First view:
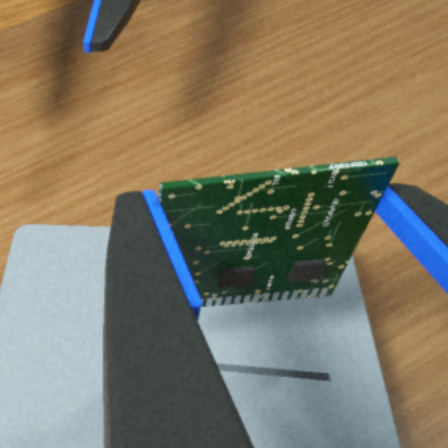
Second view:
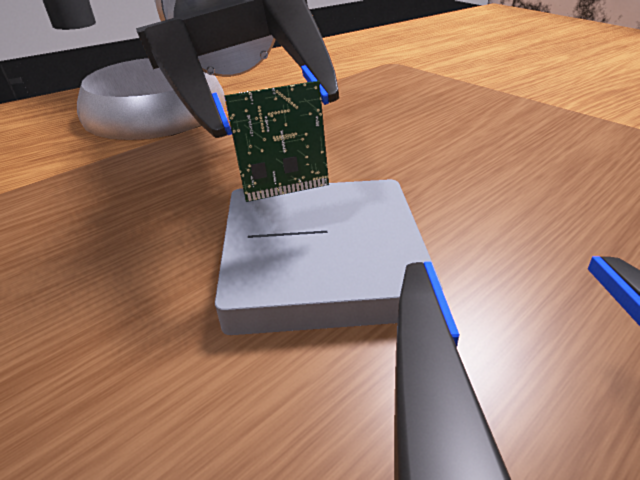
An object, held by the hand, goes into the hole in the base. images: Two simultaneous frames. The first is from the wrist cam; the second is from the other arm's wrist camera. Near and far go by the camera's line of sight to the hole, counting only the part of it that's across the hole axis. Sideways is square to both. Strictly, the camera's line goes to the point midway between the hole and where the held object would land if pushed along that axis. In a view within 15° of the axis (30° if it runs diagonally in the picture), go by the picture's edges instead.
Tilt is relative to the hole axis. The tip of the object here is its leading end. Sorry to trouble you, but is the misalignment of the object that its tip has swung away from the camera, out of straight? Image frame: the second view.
No
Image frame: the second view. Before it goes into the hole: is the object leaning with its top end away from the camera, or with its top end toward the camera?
away
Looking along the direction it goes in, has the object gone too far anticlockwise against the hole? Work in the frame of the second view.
Yes
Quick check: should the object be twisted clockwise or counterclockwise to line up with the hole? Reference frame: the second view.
clockwise
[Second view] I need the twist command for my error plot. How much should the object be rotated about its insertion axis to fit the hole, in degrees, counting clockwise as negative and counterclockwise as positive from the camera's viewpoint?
-13°
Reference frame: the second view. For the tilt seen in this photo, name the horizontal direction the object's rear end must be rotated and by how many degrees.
Right, 3°
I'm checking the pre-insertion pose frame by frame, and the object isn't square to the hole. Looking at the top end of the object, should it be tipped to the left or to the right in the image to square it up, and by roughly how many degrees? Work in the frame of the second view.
To the right, about 3°
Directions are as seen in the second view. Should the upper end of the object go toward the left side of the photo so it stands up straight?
No
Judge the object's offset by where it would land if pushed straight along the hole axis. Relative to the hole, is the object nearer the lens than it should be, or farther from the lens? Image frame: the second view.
Nearer
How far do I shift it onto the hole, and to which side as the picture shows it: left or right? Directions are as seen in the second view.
1.7 mm to the left
